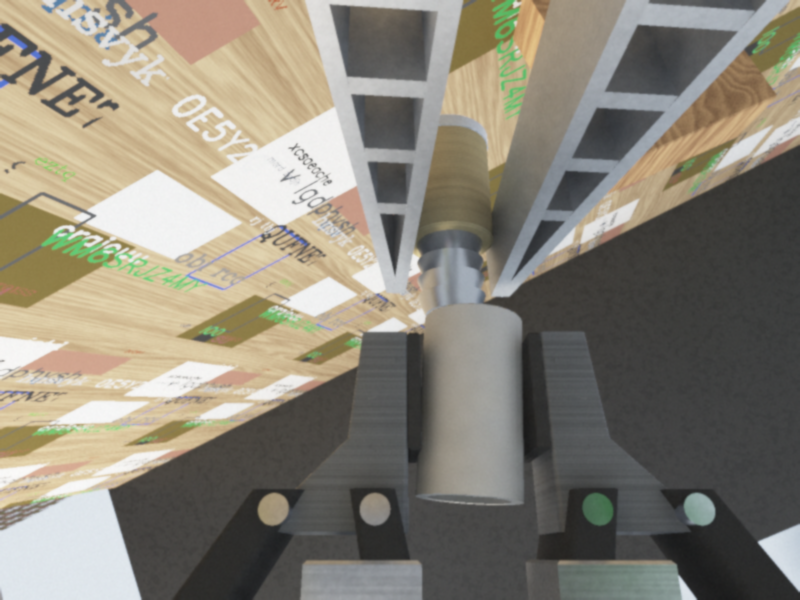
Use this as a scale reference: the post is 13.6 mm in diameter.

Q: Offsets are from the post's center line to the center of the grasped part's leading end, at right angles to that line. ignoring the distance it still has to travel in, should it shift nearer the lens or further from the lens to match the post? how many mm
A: further from the lens, 5.1 mm
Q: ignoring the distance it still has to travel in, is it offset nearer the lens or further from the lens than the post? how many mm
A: nearer the lens, 5.1 mm
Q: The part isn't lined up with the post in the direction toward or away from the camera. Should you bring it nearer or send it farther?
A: Farther
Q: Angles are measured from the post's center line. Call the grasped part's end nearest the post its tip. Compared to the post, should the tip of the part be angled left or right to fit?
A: Left.
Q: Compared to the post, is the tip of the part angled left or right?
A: Right.
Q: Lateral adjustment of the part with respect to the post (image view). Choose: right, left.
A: Left
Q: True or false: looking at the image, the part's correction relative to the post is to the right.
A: False
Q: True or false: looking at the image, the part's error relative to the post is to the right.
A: True
